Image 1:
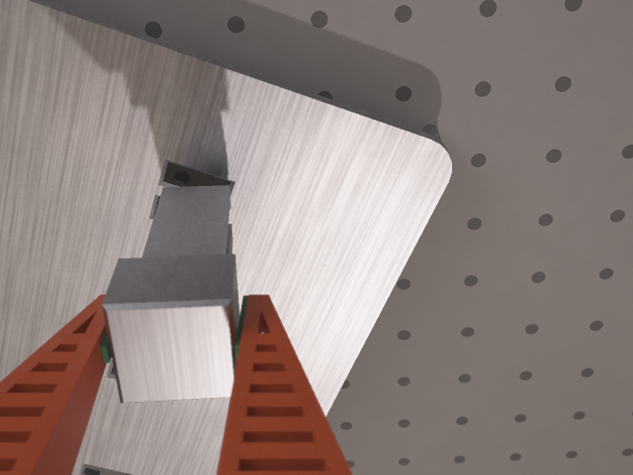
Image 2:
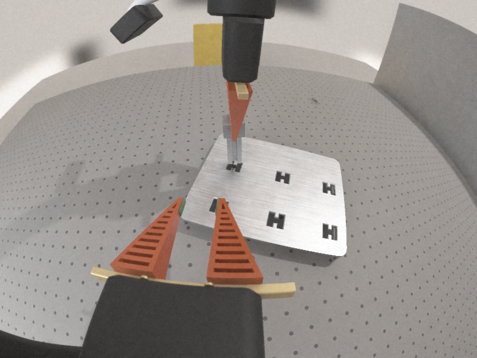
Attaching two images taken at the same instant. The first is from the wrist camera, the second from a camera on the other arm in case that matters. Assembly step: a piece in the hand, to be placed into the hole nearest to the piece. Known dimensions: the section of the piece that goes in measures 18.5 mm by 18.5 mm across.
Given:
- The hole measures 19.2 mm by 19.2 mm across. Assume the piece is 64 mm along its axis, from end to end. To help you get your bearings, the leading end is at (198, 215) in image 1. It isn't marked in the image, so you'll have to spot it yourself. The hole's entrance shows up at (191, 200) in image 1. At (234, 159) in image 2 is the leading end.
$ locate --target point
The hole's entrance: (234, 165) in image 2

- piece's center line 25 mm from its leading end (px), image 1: (191, 259)
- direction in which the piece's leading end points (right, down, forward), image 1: [-0.07, -0.48, 0.87]
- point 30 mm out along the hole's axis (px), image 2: (235, 149)
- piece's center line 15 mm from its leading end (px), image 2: (234, 150)
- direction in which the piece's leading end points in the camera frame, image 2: [0.01, 0.69, 0.73]
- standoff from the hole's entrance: 8.9 mm
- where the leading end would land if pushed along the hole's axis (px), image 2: (234, 163)
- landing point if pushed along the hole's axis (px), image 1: (203, 200)

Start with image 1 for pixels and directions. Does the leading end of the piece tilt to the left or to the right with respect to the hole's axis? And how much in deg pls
3 deg left

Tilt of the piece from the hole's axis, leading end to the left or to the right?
left

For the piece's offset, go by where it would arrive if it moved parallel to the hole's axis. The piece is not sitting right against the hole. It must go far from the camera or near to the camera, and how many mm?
Far from the camera, by 1.3 mm.

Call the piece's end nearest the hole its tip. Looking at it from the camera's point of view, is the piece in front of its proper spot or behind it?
front

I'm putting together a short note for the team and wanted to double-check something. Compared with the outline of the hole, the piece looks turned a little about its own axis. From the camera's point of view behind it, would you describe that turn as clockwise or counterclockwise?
Counterclockwise

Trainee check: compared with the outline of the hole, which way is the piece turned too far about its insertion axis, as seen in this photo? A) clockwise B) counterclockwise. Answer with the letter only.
B

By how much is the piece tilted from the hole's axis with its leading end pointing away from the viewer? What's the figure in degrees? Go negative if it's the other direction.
5

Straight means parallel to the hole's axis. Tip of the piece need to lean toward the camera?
Yes

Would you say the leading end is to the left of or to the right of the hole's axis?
right

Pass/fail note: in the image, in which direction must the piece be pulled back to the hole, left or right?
Left
